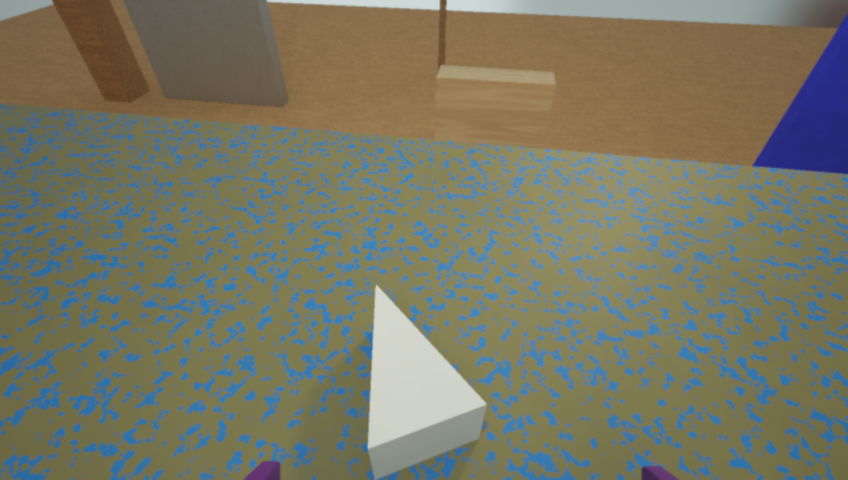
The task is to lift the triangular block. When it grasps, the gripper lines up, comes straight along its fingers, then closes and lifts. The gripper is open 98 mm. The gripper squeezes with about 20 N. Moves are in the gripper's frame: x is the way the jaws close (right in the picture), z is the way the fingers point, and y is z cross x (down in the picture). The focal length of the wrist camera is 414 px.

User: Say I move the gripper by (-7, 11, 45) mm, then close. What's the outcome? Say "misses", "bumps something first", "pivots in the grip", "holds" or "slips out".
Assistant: misses

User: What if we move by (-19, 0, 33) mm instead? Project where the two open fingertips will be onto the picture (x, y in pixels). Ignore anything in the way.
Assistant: (260, 417) and (539, 420)

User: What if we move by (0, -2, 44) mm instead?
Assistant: (321, 399) and (580, 402)
